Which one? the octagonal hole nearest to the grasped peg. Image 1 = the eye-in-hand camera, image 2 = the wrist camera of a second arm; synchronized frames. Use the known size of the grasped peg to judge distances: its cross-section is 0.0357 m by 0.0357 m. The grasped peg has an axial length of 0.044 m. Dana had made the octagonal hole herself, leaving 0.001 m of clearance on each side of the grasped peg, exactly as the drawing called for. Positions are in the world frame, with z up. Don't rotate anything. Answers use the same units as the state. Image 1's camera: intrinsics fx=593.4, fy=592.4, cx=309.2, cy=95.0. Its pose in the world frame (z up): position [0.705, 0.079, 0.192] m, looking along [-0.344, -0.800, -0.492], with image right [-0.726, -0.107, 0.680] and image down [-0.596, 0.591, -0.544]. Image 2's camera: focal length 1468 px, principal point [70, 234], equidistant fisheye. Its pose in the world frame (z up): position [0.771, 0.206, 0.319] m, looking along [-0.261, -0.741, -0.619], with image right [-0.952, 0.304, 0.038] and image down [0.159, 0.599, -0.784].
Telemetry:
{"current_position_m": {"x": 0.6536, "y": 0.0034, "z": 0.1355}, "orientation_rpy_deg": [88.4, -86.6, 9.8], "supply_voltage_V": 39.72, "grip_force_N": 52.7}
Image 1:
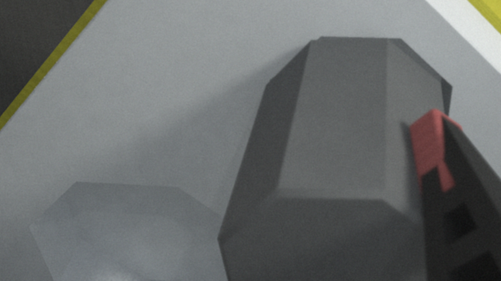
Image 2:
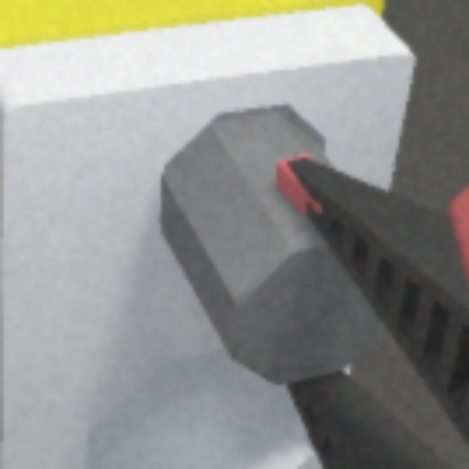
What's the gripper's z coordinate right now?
0.1355
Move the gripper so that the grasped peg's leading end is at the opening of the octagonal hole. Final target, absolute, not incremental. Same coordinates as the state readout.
{"x": 0.6519, "y": 0.0026, "z": 0.1356}
